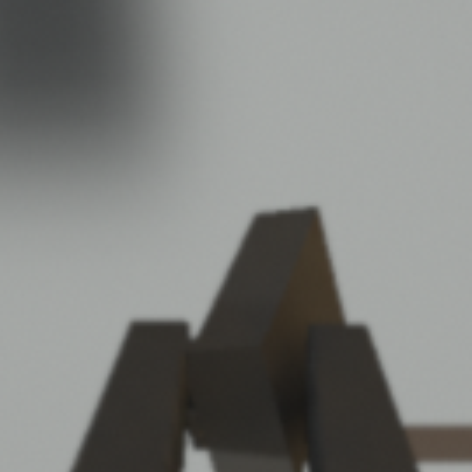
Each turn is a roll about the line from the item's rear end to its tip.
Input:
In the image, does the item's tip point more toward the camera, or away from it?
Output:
away

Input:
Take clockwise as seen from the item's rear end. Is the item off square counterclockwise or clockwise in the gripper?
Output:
counterclockwise

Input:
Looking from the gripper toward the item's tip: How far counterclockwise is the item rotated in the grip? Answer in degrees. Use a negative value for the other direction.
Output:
15

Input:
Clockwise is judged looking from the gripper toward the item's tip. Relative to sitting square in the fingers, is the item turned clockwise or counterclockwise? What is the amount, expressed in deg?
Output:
15° counterclockwise

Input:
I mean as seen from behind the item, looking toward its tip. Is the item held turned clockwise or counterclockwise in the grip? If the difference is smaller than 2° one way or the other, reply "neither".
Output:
counterclockwise
